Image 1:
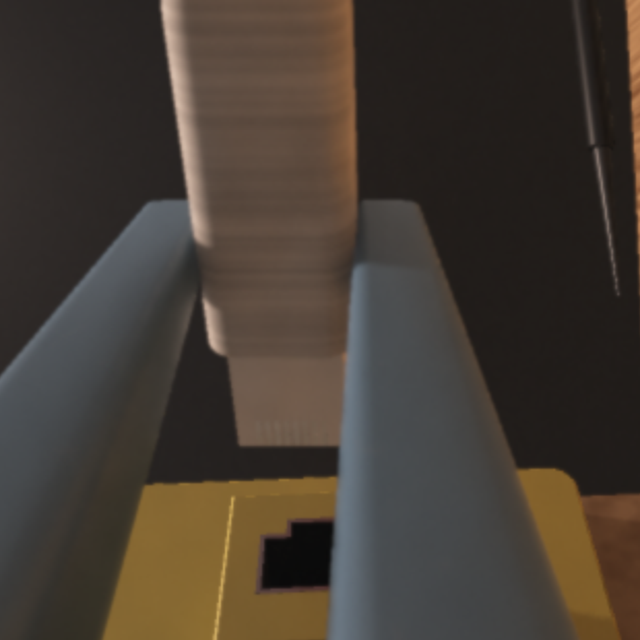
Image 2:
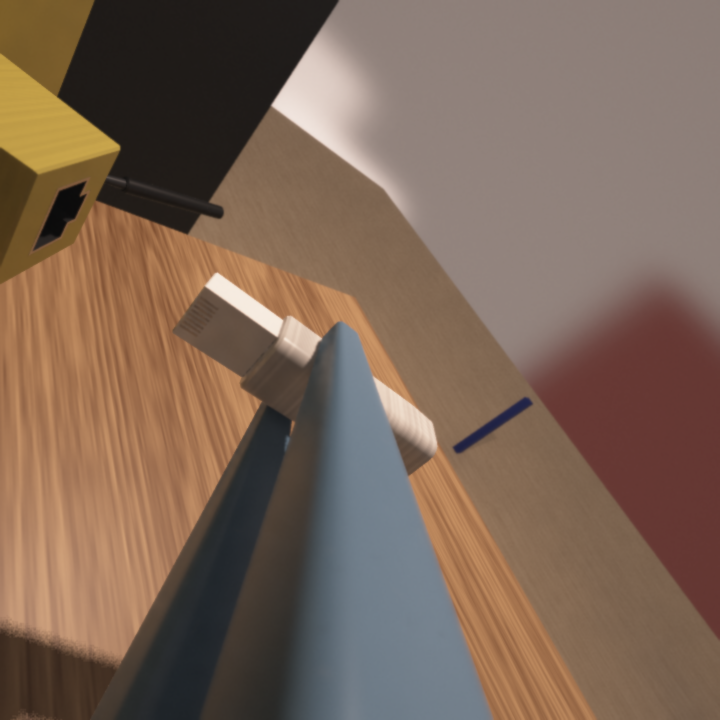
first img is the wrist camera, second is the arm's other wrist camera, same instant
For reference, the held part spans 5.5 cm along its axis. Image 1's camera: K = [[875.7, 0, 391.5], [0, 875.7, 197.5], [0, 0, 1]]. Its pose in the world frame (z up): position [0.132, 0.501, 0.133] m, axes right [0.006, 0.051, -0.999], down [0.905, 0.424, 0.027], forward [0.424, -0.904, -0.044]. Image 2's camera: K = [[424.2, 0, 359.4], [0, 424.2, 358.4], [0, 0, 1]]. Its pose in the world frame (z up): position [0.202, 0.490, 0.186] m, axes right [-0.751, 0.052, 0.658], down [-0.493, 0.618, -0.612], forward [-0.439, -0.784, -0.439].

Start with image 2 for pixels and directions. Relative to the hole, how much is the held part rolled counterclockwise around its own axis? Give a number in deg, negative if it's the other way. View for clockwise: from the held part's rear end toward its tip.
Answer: -3.0
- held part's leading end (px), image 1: (295, 424)
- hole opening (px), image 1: (311, 561)
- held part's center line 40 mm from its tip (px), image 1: (269, 98)
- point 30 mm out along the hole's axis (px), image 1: (298, 384)
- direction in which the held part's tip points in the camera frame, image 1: [0.00, 0.85, 0.53]
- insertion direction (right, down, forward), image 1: [0.00, 0.85, 0.53]
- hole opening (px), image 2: (59, 215)
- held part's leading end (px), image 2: (193, 301)
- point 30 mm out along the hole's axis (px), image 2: (222, 326)
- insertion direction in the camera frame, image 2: [-0.75, -0.56, -0.35]
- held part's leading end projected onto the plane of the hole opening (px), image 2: (62, 211)
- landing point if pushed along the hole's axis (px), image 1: (306, 559)
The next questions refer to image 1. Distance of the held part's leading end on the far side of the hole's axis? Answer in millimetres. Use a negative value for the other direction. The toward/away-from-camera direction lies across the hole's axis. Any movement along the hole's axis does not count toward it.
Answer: +0.4
